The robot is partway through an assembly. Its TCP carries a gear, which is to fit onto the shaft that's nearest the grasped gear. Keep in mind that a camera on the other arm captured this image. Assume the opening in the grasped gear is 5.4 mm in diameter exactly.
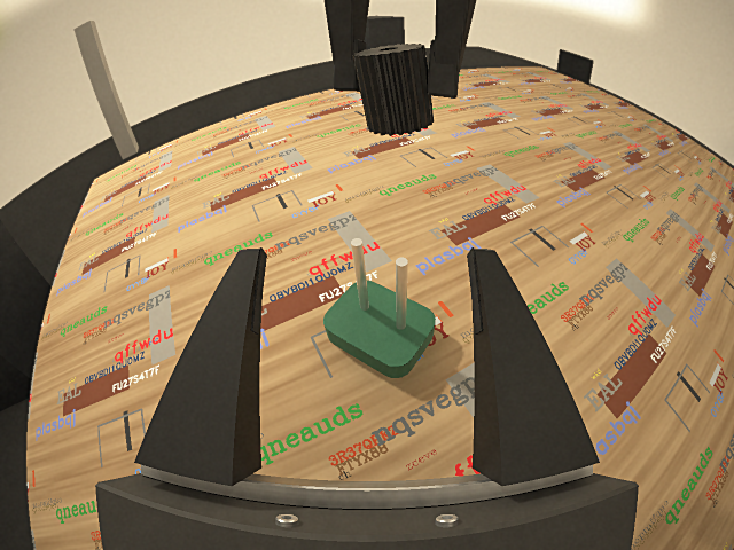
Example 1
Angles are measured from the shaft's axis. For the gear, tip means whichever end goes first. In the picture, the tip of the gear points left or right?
right
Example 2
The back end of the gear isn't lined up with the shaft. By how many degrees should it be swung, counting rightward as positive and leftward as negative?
+7°
